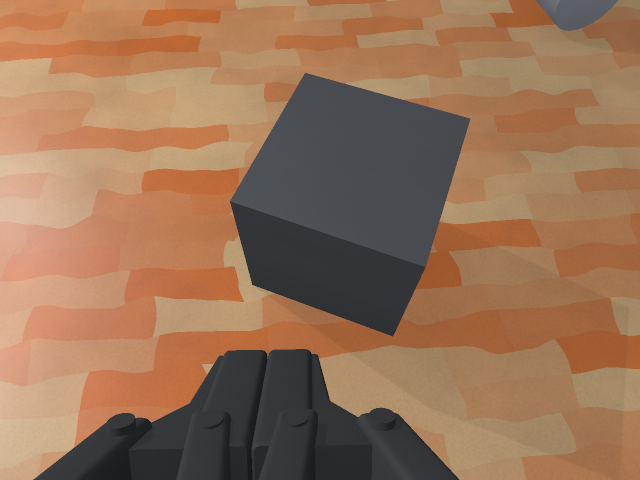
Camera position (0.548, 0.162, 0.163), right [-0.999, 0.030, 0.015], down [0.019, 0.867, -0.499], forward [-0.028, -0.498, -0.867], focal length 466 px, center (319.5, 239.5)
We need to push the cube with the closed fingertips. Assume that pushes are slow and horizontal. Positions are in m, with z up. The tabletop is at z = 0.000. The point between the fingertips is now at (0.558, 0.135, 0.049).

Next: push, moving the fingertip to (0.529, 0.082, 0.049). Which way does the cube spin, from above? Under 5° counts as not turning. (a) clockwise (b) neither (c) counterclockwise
c
